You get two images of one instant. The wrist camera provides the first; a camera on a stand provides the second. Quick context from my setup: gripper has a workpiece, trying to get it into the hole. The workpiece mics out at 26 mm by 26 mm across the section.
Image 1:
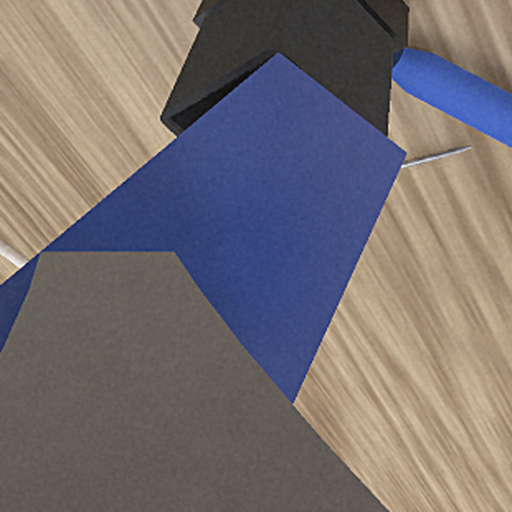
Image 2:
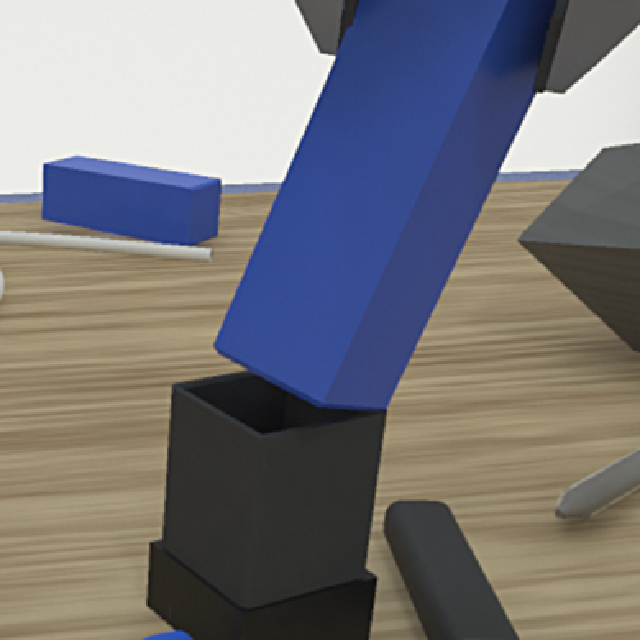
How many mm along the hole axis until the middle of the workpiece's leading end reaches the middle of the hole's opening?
5.7 mm
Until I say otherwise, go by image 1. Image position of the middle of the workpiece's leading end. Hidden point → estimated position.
[294, 147]
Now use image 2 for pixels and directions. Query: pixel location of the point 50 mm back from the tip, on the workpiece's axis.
[411, 131]
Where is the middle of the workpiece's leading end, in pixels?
[297, 383]
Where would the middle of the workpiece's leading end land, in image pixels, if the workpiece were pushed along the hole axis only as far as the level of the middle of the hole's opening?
[295, 410]
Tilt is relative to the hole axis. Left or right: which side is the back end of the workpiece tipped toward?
Right
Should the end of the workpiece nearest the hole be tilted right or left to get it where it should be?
right
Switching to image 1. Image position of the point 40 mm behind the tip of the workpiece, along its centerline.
[200, 264]
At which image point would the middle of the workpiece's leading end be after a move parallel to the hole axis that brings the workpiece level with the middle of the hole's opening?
[299, 126]
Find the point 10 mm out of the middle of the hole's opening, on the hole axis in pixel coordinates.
[255, 173]
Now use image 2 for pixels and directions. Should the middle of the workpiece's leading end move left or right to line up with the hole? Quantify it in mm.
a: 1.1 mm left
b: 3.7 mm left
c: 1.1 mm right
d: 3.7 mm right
b
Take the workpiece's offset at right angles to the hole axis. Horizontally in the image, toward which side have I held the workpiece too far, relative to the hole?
The right.
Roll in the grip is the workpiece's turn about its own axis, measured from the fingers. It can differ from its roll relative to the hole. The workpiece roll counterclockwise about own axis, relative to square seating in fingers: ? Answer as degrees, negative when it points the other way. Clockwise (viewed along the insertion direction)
-21
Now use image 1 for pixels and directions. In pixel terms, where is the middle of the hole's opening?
[265, 137]
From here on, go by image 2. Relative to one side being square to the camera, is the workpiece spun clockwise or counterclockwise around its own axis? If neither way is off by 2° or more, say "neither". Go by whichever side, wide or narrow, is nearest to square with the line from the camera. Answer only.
Clockwise
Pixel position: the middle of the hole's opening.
[277, 397]
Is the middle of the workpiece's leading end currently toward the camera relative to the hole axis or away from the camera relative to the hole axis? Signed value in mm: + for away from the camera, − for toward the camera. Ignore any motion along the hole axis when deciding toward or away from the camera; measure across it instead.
-6.2
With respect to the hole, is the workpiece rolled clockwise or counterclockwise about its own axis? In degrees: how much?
Counterclockwise, 18°
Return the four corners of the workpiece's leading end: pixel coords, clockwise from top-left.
[218, 354], [280, 362], [376, 411], [318, 406]
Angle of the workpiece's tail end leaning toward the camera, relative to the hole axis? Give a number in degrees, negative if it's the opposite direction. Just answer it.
-10
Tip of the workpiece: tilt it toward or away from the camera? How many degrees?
Away, 10°
